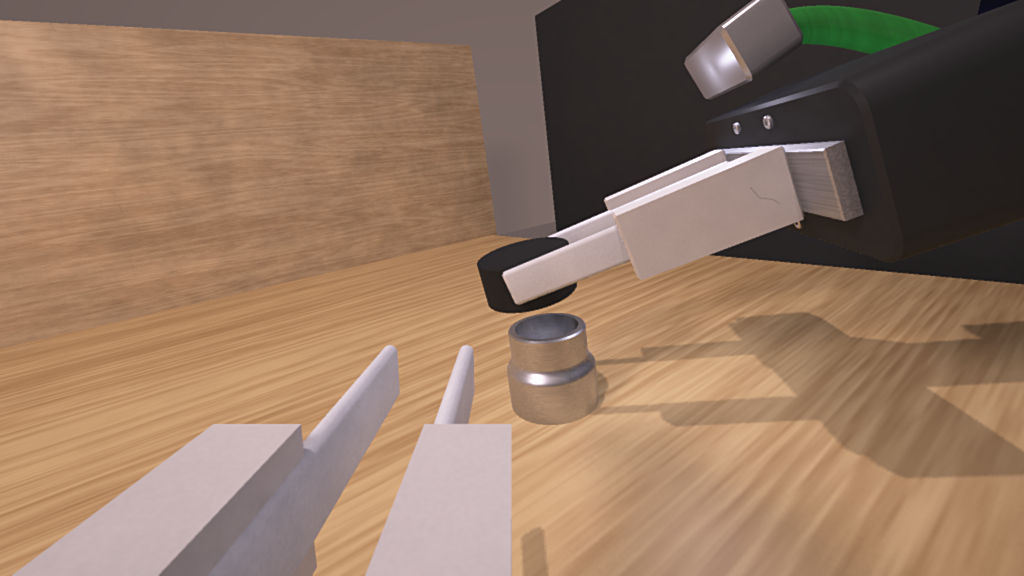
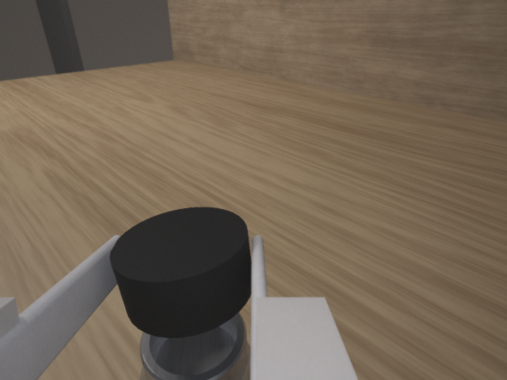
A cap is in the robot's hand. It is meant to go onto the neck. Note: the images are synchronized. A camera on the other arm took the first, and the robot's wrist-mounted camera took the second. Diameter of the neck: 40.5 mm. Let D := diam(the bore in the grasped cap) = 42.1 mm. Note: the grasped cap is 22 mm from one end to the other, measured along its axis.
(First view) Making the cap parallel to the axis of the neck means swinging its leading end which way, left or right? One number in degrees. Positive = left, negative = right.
6
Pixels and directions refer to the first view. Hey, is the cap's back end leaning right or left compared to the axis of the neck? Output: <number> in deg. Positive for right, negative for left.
-6
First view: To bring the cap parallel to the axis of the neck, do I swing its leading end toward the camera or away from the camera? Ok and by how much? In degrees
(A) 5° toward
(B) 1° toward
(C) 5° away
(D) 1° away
A
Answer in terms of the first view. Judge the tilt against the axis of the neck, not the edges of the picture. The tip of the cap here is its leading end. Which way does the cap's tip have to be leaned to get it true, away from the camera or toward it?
Toward
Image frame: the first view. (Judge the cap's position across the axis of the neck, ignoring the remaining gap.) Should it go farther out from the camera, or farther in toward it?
Farther in toward the camera, 1 mm.
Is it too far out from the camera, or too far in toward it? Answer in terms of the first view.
Too far out from the camera, 1 mm.
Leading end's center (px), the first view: [532, 292]
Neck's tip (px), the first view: [546, 325]
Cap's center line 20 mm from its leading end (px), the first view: [523, 256]
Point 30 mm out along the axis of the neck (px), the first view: [539, 270]
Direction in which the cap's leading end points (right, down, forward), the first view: [0.24, 0.91, 0.34]
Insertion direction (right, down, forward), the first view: [0.13, 0.95, 0.27]
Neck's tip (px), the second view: [194, 333]
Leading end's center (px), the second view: [191, 287]
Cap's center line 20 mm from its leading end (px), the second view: [181, 242]
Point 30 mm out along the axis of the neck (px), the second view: [186, 275]
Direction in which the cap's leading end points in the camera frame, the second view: [0.09, 0.91, 0.40]
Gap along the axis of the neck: 19 mm
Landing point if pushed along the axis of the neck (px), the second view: [195, 321]
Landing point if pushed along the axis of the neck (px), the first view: [536, 326]
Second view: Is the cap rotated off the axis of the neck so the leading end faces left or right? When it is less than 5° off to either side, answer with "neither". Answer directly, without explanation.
neither
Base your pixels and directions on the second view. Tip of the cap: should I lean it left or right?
Left.
